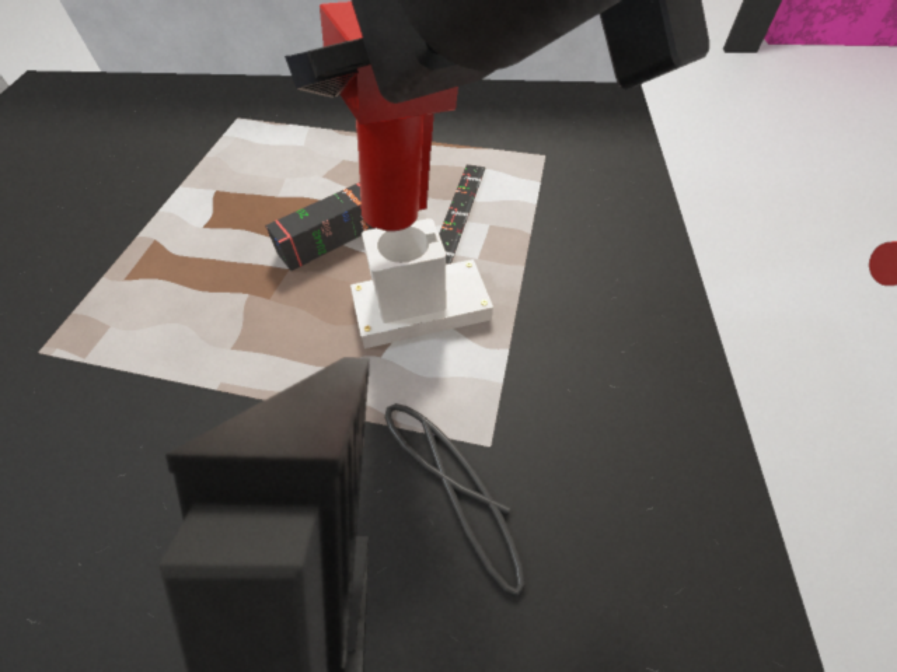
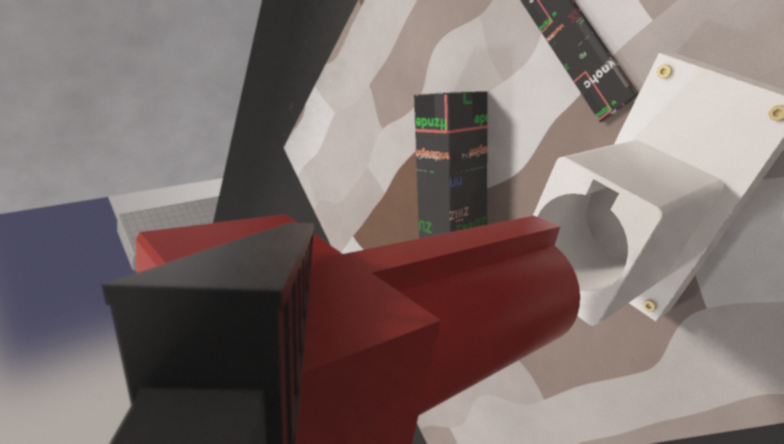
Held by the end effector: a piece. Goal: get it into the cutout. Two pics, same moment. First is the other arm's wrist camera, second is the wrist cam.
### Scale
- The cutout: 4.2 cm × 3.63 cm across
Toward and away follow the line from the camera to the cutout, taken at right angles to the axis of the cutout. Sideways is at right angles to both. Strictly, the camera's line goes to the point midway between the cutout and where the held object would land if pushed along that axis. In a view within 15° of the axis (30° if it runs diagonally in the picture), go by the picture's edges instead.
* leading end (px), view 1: [390, 212]
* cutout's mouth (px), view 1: [403, 243]
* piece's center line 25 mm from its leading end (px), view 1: [390, 178]
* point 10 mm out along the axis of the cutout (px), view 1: [401, 232]
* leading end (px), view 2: [527, 288]
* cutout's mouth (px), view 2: [577, 242]
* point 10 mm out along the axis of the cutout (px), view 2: [562, 249]
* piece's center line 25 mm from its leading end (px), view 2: [479, 306]
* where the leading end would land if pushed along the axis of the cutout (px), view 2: [578, 262]
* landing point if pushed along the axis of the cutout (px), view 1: [395, 249]
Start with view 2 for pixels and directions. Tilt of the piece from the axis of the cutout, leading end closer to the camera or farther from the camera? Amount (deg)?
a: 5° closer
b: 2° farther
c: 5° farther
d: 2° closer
c
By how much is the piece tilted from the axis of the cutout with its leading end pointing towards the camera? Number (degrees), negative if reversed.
-5
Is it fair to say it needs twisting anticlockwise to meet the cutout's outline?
No
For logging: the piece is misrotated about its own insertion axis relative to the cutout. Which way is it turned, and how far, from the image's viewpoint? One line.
counterclockwise 11 degrees
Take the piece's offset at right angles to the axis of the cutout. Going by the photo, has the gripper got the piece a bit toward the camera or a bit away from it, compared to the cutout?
A bit away from the camera, 3.5 mm.
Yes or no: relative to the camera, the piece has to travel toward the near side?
Yes
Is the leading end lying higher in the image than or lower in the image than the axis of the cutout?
lower
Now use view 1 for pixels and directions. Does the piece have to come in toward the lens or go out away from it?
out
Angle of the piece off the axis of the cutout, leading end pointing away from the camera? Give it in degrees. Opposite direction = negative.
-1
